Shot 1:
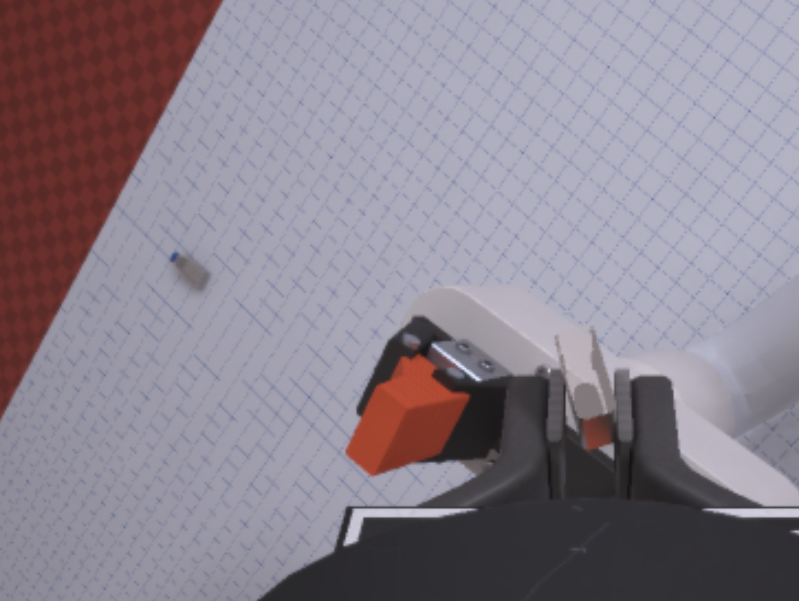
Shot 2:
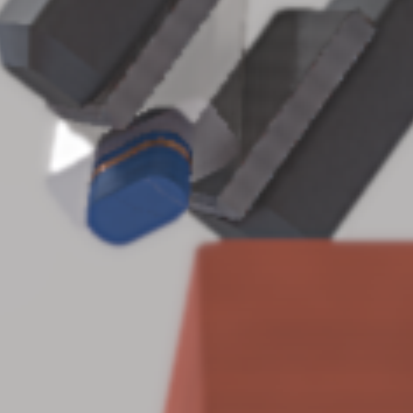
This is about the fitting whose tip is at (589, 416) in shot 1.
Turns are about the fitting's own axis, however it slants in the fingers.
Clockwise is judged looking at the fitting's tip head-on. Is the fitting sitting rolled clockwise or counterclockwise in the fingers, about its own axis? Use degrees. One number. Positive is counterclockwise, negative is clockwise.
-16

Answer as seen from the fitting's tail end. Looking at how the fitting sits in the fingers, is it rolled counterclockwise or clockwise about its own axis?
counterclockwise

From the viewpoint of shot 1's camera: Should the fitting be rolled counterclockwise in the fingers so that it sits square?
no
